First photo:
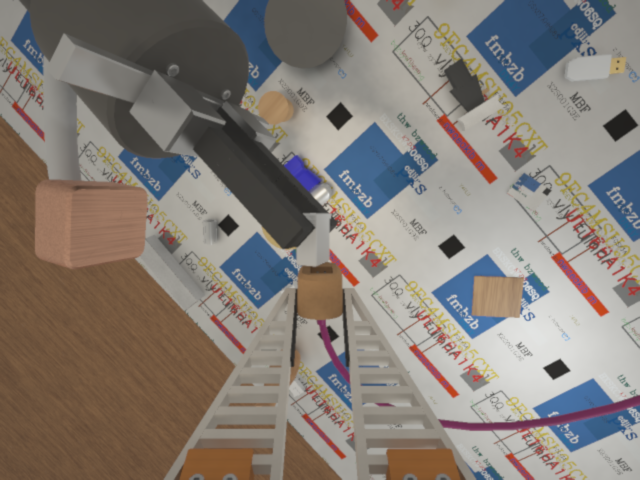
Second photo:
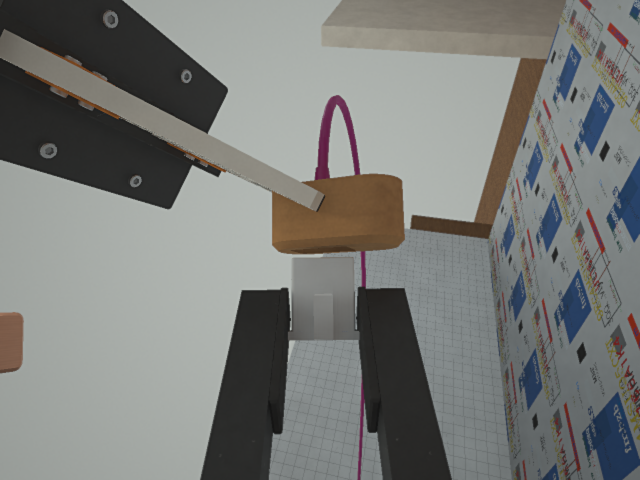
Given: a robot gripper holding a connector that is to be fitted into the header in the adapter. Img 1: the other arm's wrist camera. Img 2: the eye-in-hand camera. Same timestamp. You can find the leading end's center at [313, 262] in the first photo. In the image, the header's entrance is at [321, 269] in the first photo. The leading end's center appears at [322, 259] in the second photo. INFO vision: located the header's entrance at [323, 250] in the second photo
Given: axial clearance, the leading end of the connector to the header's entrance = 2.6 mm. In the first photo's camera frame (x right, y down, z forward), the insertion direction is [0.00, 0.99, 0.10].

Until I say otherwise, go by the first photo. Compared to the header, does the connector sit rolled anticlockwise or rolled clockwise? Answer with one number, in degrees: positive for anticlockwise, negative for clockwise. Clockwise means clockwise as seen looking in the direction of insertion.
-21
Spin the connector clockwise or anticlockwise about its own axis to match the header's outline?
anticlockwise
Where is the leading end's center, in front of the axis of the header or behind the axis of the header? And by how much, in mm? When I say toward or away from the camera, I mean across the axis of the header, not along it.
behind, 1.0 mm
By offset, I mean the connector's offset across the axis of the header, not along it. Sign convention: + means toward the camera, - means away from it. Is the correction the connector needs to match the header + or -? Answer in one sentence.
The correction is +.
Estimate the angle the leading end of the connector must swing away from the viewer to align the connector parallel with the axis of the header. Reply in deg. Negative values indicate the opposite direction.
0
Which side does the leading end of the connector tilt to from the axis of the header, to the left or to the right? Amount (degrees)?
0°
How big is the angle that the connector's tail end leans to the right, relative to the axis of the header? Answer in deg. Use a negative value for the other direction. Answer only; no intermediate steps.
0
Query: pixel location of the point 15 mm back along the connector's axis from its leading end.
[313, 225]
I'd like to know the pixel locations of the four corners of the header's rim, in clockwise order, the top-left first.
[310, 266], [331, 266], [333, 273], [309, 273]
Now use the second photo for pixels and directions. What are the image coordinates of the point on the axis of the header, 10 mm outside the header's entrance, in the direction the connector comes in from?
[323, 289]
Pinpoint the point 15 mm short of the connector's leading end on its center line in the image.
[323, 320]
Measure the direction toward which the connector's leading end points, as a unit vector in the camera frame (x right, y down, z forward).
[-0.01, -0.99, 0.16]
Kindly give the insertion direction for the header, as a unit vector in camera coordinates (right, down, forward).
[-0.01, -0.99, 0.16]
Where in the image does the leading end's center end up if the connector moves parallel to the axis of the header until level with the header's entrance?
[322, 248]
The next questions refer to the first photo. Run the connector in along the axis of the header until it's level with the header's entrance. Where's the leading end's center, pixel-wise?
[313, 269]
